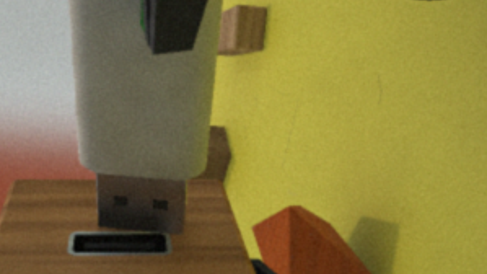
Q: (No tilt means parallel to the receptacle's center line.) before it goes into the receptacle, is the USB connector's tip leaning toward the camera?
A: no
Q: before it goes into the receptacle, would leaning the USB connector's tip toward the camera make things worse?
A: no
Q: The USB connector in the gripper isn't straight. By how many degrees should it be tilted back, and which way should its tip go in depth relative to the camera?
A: 18°, tip toward the camera
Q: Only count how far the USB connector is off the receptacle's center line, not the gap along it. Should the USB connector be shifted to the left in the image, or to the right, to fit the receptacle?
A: It should be shifted to the left.
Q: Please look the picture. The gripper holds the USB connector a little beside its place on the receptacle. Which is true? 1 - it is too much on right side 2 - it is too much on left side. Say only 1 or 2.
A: 1
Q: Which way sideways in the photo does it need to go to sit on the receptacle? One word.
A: left
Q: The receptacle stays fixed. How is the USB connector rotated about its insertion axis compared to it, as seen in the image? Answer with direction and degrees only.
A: clockwise 8 degrees
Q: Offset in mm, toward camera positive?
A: -4.3 mm
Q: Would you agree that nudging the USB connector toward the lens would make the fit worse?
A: No
